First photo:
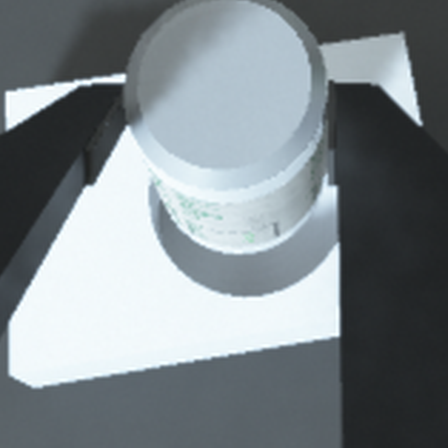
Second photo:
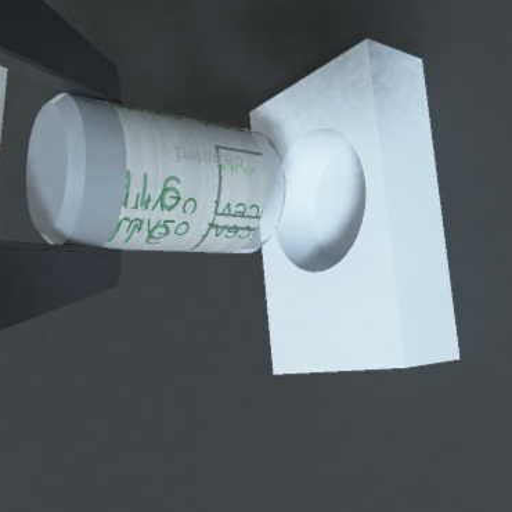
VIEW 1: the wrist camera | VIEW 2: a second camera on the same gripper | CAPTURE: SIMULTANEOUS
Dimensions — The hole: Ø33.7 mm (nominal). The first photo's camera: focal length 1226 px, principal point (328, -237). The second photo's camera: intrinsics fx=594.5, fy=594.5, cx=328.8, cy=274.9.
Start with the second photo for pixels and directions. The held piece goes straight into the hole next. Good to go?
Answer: Yes. It's lined up and straight, so guide it straight in.
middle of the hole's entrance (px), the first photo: (249, 188)
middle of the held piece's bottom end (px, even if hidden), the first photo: (243, 167)
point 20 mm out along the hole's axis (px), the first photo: (242, 156)
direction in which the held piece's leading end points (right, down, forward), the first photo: [0.00, 0.53, 0.85]
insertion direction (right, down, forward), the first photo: [0.00, 0.54, 0.84]
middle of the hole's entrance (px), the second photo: (314, 201)
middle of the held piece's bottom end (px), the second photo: (254, 193)
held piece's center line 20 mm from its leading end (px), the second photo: (168, 183)
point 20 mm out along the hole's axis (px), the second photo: (243, 193)
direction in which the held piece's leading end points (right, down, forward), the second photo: [0.74, 0.00, 0.67]
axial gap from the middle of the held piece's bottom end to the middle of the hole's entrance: 18 mm
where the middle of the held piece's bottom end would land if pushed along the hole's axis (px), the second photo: (317, 200)
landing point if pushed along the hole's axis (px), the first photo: (249, 195)
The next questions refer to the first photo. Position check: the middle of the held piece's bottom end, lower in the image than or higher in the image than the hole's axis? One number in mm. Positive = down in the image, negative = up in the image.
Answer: 1
